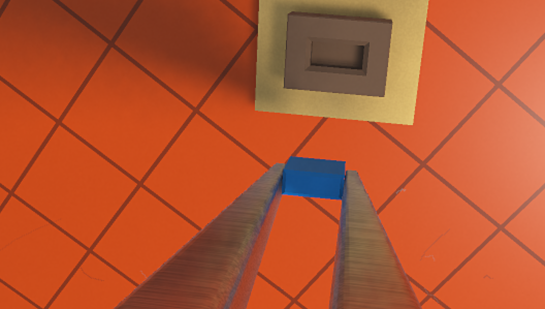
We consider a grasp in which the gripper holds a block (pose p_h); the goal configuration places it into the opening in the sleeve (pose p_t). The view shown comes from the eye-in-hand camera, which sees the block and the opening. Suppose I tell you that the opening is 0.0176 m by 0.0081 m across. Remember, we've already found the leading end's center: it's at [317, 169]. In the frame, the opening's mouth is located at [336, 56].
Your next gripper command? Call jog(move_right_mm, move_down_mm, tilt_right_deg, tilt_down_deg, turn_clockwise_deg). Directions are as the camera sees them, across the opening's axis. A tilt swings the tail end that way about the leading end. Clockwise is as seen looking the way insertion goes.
jog(3.8, -29.8, -2, 7, 0)

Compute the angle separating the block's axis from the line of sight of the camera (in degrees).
13.0 degrees

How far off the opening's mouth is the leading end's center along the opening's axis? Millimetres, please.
Unclear from nearly end-on: about 18 to 38 mm. A look from the side would settle it.

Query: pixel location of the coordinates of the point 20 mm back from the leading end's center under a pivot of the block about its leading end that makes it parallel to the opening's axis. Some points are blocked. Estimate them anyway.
[310, 194]

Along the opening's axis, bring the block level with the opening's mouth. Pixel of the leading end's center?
[324, 142]
